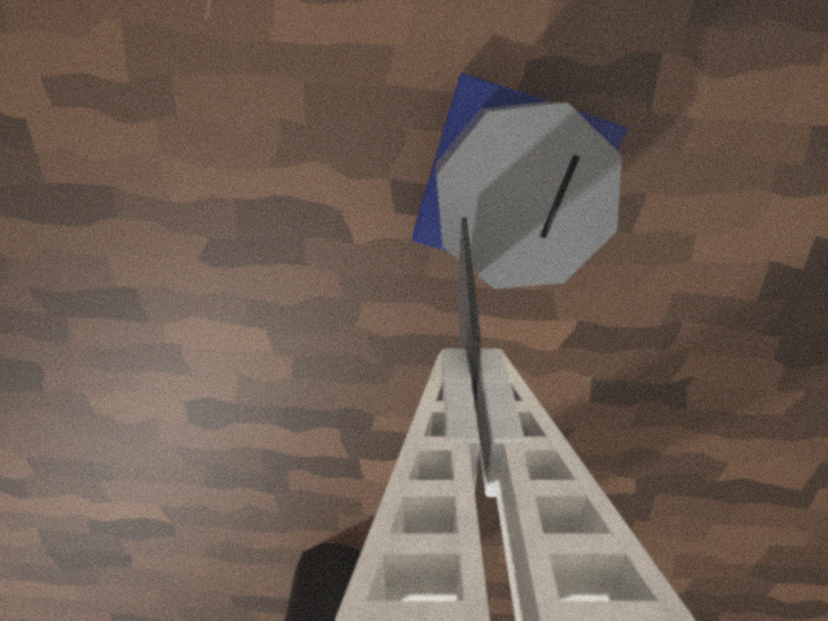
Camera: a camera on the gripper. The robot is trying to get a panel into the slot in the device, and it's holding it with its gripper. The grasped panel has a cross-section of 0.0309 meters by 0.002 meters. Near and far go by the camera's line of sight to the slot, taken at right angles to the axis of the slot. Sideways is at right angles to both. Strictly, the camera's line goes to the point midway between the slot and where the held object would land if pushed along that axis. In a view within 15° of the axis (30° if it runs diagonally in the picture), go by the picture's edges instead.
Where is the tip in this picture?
[462, 255]

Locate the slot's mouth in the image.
[559, 198]

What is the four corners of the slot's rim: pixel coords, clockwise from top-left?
[573, 154], [580, 156], [545, 238], [539, 236]

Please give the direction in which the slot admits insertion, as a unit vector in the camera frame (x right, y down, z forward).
[0.03, -0.41, 0.91]

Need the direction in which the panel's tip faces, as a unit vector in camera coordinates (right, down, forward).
[0.04, -0.54, 0.84]

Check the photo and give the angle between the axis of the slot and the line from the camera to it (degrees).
18°

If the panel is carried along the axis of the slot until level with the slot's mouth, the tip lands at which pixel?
[461, 251]

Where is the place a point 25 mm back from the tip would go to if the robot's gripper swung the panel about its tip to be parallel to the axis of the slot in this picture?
[465, 278]

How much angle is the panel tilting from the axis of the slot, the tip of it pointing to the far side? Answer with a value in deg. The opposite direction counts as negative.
-6

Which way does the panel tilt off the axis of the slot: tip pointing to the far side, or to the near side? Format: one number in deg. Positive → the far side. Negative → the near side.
-6

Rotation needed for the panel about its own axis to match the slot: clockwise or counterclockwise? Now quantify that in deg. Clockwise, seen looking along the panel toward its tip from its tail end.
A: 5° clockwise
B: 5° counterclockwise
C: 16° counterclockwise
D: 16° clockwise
D

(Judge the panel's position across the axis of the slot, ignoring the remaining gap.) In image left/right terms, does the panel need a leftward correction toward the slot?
No

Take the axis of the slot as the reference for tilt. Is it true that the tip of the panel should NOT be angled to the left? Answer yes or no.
no

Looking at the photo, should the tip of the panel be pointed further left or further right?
It should be pointed further left.
